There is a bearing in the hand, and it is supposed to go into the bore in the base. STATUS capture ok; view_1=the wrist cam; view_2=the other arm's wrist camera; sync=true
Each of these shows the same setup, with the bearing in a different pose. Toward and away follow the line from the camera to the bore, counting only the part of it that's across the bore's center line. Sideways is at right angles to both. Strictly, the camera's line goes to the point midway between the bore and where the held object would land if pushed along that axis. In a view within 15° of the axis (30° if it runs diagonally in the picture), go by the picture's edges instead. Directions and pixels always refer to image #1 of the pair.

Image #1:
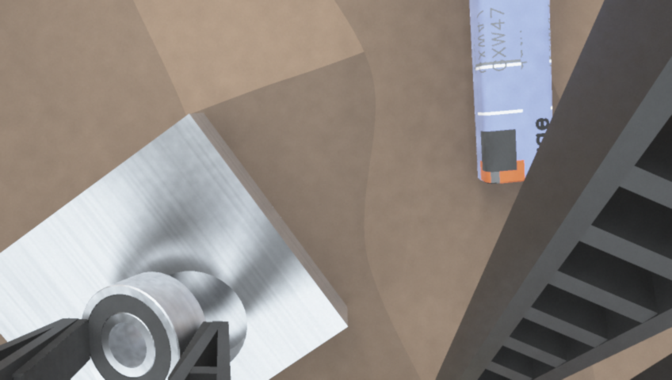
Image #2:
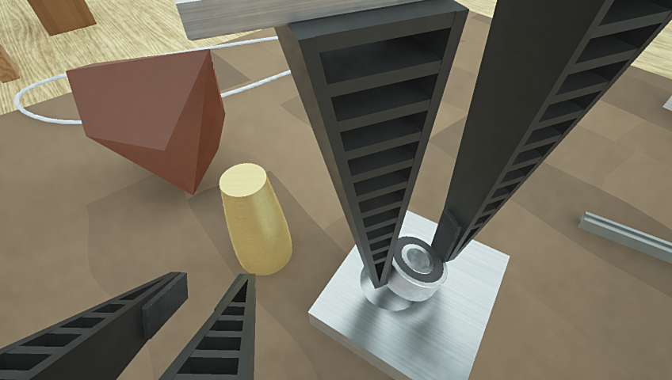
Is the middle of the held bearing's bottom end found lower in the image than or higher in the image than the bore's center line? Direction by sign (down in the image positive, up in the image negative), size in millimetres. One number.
-2.5

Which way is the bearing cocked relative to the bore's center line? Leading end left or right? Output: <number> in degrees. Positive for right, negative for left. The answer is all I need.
20

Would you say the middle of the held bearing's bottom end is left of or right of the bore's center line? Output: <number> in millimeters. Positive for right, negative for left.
-6.5
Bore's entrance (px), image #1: (192, 324)

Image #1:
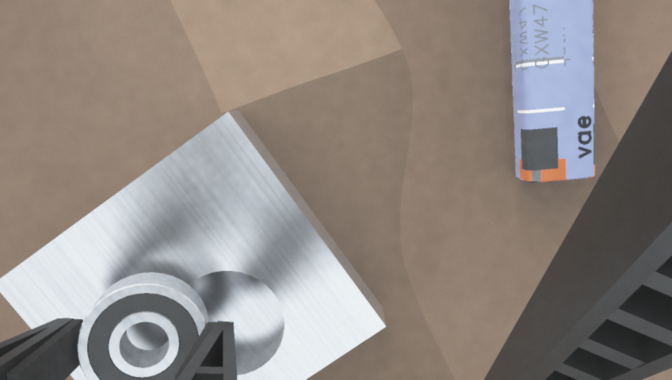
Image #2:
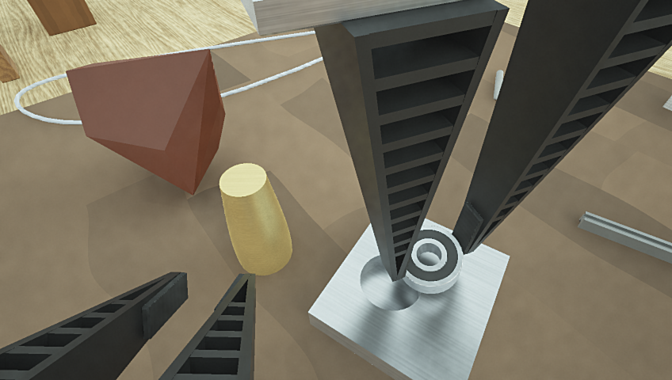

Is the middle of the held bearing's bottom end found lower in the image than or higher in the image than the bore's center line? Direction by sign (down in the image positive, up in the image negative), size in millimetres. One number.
-1.5

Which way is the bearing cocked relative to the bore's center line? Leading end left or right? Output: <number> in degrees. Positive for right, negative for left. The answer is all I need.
-14

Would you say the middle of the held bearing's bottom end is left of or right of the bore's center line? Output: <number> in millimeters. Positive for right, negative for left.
-19.9
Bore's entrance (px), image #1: (228, 324)

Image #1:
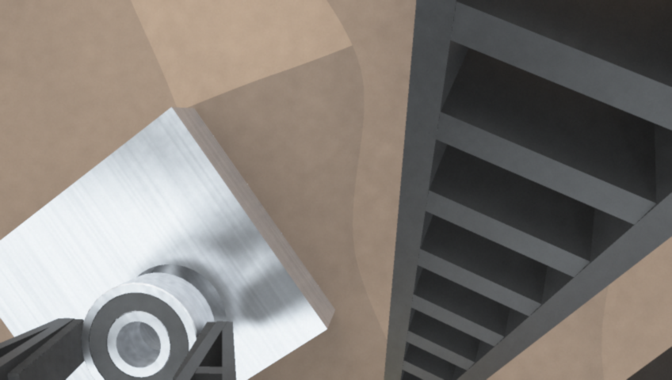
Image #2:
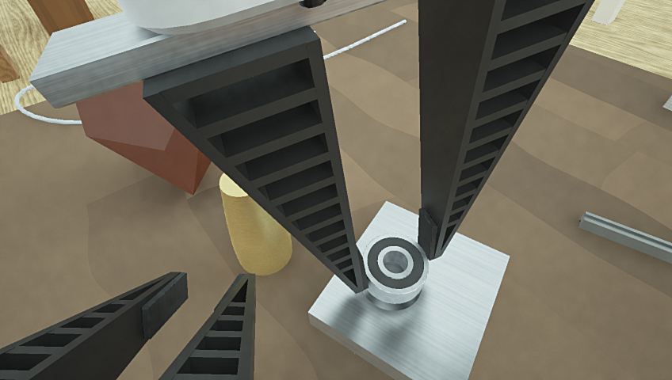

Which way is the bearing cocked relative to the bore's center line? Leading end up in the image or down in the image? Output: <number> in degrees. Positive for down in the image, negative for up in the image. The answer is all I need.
2

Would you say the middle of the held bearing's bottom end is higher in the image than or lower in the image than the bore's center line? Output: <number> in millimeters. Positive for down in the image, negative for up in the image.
0.2
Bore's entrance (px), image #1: (173, 317)

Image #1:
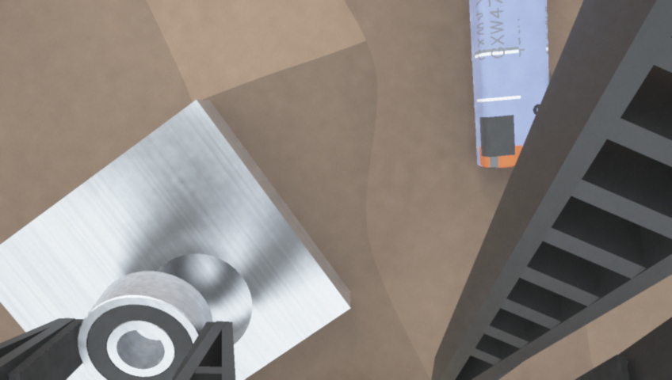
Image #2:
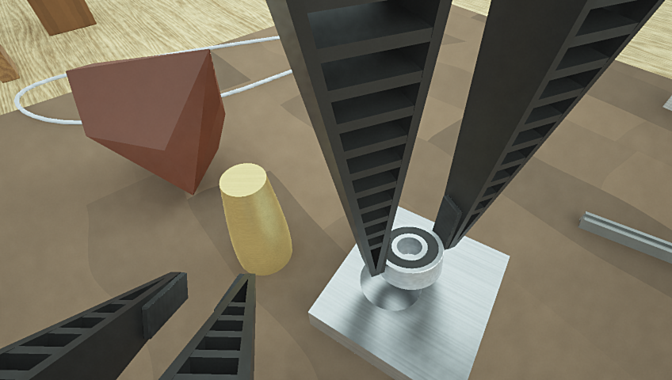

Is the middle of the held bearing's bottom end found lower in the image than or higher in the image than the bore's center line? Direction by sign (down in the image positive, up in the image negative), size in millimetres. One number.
-0.3

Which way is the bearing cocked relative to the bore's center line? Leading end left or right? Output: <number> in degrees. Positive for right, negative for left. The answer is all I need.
-2

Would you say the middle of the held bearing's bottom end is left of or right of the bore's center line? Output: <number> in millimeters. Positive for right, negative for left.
-8.4
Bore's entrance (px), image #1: (198, 305)

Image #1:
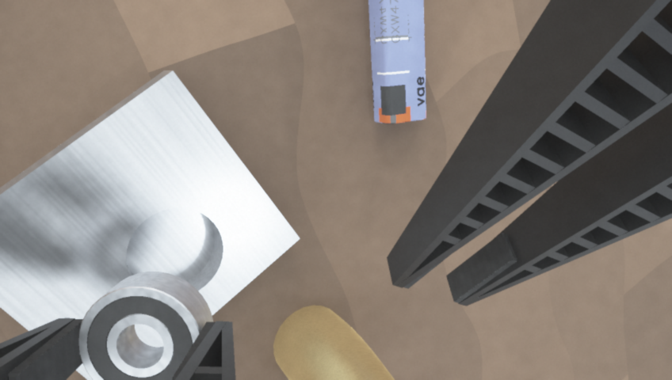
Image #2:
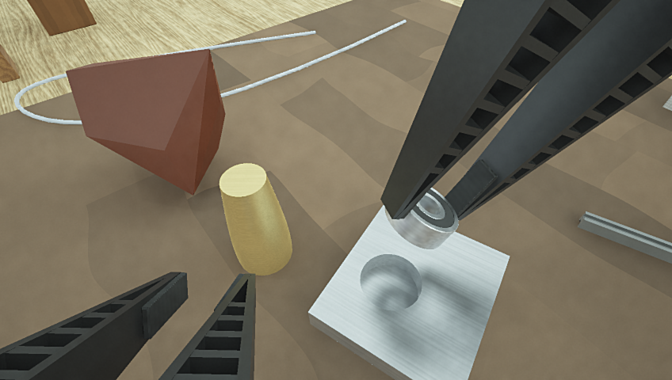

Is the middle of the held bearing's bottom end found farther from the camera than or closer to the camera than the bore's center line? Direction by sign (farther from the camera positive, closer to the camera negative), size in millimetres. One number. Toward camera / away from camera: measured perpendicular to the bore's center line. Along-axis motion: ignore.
3.2

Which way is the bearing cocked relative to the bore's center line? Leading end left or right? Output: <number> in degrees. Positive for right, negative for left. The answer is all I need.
24

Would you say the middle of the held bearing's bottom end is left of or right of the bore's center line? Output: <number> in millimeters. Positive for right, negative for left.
-14.3
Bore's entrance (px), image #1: (176, 253)

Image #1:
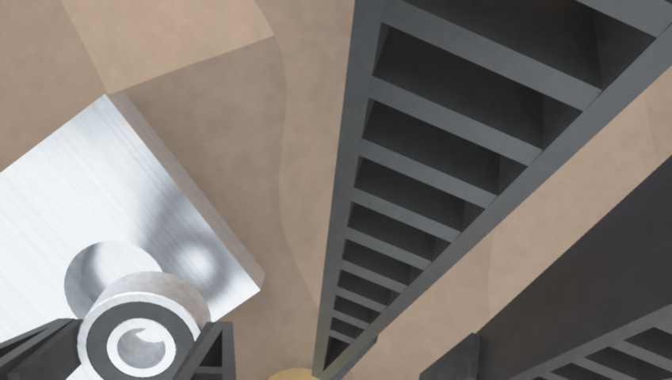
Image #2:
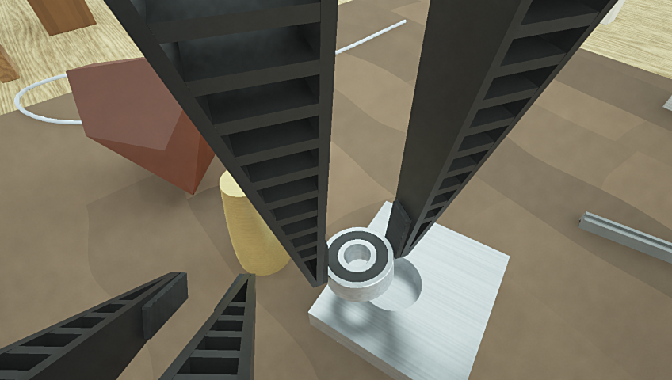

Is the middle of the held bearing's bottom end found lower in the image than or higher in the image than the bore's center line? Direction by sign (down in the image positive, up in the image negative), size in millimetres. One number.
1.0

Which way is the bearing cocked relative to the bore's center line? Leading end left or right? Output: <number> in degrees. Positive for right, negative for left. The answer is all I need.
-4

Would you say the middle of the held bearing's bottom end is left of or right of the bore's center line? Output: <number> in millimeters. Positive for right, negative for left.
18.2
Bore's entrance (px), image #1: (115, 289)
